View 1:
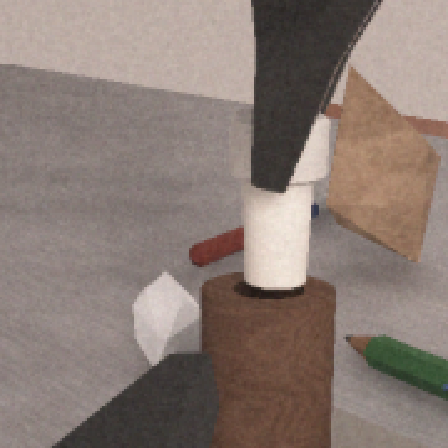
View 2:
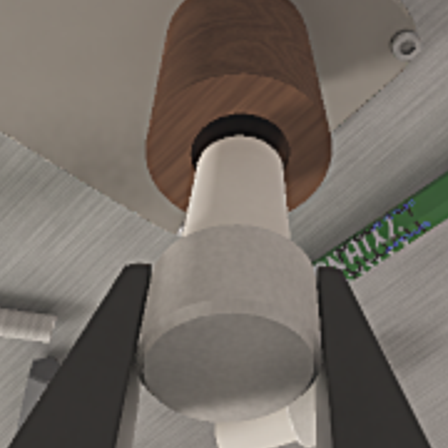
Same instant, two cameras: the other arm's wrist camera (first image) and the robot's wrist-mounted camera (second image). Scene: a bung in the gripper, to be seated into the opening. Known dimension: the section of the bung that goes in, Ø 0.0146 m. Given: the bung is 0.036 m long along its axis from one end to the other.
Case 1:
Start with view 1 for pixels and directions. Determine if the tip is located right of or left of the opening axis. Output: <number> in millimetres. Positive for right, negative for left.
1
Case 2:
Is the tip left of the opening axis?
No
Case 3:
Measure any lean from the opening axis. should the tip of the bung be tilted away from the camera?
no
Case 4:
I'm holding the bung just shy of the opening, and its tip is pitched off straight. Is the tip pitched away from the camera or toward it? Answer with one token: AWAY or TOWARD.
AWAY
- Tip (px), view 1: (275, 278)
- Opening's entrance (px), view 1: (268, 289)
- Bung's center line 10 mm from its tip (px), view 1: (276, 234)
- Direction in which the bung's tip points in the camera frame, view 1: [-0.07, 0.97, 0.23]
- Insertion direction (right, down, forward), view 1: [-0.07, 0.98, 0.18]
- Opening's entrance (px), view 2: (240, 154)
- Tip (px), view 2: (240, 171)
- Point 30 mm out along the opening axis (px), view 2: (243, 302)
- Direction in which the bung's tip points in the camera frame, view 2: [-0.09, -0.51, 0.86]
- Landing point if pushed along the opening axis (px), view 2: (240, 161)
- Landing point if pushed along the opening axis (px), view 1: (274, 289)
